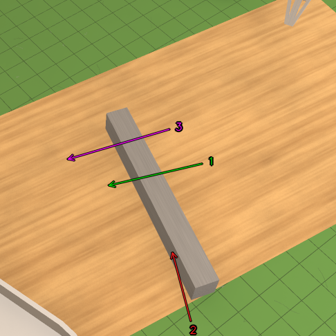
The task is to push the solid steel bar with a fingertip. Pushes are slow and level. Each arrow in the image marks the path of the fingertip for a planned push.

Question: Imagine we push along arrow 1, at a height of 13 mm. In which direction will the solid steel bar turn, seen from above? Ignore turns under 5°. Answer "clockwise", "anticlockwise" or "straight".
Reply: anticlockwise

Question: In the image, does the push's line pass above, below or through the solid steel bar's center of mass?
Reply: Above it

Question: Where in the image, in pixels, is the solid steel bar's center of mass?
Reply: (156, 196)

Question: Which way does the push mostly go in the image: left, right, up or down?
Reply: left
